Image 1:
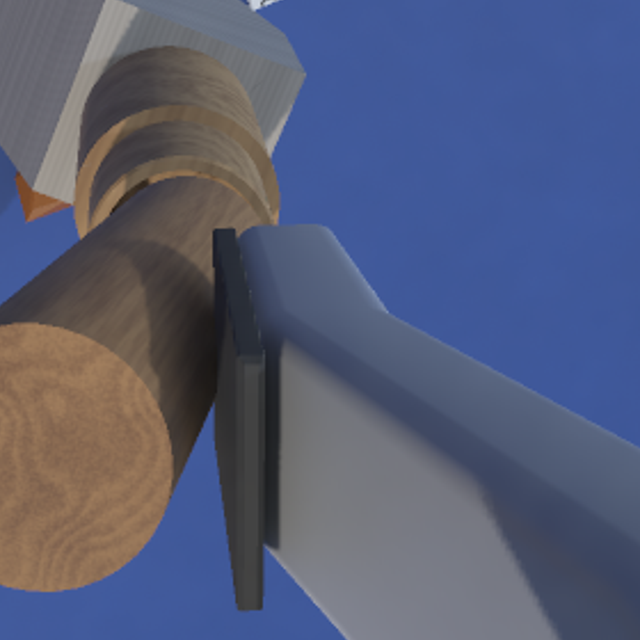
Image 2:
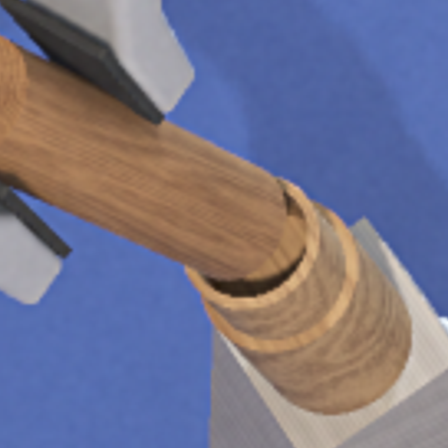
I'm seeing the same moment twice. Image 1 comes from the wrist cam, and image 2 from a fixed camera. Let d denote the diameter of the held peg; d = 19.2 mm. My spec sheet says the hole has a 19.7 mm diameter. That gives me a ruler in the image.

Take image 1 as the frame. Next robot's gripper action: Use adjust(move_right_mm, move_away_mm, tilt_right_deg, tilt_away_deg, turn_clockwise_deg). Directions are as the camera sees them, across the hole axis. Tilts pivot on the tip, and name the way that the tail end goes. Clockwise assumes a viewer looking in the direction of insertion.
adjust(-0.5, 1.1, 10, 11, 0)

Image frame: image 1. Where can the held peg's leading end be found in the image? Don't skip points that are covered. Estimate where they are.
[188, 257]

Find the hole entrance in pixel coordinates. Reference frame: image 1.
[182, 248]

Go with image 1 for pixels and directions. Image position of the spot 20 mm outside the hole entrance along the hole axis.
[190, 311]

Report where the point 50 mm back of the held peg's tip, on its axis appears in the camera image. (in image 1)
[100, 373]

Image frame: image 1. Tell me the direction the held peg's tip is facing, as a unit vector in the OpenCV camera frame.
[0.12, -0.19, 0.97]

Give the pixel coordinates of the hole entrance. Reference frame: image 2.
[249, 240]

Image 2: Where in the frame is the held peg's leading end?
[234, 221]

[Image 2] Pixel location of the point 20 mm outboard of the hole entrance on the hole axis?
[211, 197]

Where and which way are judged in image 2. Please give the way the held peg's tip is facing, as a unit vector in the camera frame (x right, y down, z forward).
[0.52, 0.29, 0.80]

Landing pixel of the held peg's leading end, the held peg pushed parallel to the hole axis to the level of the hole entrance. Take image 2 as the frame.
[245, 234]

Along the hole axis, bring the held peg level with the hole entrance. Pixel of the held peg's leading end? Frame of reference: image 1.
[186, 239]

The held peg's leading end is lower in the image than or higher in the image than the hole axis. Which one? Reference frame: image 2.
higher

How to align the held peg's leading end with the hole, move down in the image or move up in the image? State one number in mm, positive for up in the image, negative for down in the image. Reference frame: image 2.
-1.0

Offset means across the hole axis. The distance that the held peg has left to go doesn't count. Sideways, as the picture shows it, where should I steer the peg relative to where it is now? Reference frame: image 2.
Further right

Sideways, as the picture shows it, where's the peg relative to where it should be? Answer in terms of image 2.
Too far left
